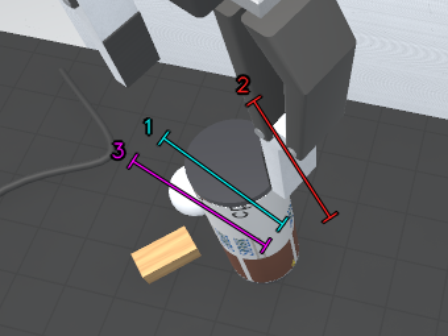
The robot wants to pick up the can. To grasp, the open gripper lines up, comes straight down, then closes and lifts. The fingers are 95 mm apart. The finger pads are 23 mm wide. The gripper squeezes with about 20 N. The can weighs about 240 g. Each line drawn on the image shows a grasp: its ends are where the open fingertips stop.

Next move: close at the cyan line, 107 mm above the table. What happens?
It's held firmly, and lifts cleanly.
